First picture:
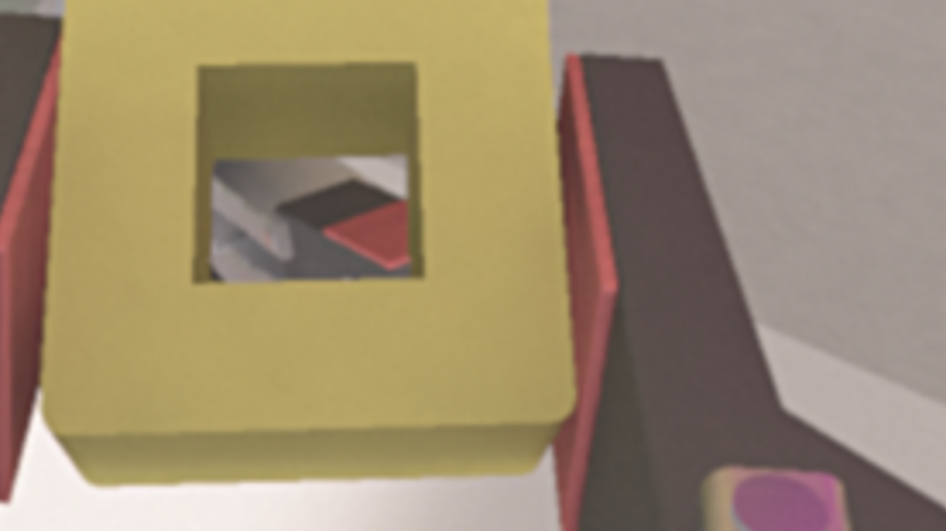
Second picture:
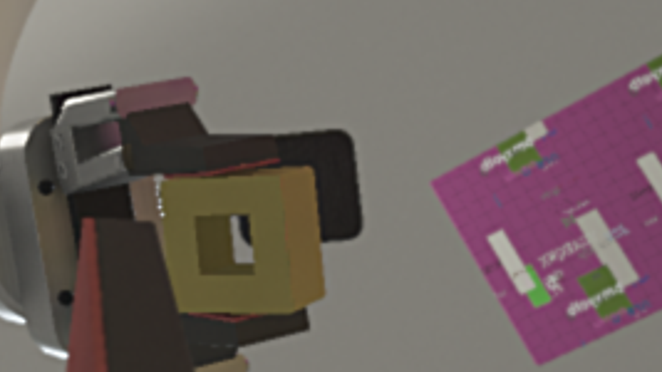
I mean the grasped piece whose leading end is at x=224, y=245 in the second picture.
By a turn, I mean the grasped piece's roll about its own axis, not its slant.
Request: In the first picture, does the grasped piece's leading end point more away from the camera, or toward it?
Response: away
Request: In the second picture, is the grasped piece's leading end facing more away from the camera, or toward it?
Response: toward
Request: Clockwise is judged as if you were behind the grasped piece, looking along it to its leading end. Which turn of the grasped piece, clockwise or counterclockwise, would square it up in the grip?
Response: clockwise
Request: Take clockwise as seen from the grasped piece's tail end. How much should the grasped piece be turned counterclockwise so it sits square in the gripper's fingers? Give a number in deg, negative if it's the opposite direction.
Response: -5
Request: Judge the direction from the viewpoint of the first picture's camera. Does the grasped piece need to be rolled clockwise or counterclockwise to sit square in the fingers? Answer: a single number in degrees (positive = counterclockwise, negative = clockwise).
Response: -5
